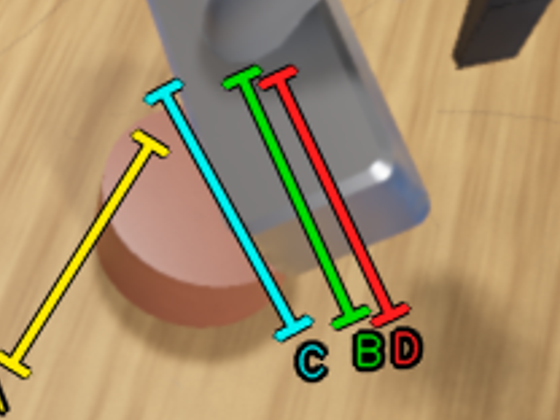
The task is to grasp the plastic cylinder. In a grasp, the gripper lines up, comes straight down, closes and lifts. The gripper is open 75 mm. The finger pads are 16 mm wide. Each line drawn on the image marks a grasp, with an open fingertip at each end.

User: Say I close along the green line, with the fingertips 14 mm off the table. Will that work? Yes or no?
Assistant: No
